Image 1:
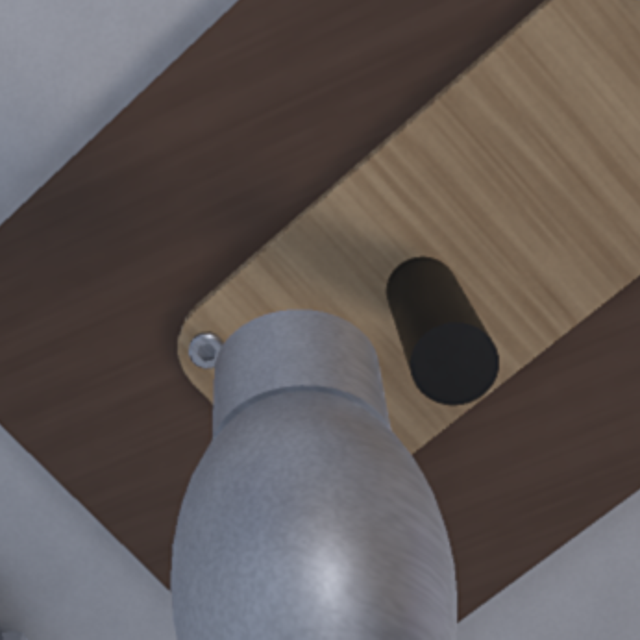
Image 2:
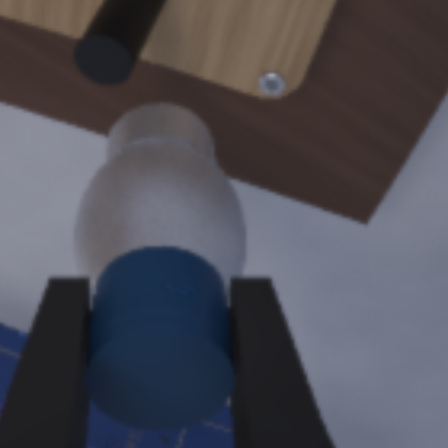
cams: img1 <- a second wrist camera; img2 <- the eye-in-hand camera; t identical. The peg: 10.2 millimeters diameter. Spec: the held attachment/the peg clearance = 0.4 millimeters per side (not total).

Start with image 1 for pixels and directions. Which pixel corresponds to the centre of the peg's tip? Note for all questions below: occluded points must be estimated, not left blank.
[454, 364]
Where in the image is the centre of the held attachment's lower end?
[296, 371]
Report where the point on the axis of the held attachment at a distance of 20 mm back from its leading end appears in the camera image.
[307, 521]
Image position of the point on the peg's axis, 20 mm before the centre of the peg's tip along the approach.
[492, 448]
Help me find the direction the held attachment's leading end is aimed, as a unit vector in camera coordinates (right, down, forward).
[0.00, -0.54, 0.84]
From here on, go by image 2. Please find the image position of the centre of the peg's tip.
[102, 61]
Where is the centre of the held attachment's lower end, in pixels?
[160, 150]
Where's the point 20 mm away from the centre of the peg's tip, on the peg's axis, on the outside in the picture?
[60, 141]
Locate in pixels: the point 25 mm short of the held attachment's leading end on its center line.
[160, 236]
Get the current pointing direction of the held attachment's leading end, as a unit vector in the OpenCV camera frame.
[0.00, -0.57, 0.82]
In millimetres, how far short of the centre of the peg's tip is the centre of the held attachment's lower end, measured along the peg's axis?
3.3 mm
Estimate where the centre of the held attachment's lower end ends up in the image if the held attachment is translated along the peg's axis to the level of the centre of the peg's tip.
[164, 138]
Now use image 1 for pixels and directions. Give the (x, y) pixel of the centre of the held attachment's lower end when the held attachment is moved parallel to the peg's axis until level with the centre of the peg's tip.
[296, 359]
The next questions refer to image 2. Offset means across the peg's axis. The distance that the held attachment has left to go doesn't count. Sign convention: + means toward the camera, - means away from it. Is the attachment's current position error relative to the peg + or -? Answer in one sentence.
The error is -.
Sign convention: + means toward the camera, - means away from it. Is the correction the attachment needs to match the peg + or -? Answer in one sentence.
The correction is +.
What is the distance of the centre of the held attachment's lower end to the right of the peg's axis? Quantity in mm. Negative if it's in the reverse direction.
14.9
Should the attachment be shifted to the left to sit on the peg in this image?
Yes
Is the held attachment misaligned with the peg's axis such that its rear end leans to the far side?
no
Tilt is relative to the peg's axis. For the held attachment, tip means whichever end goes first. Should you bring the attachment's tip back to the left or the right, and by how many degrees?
The right, 8.9°
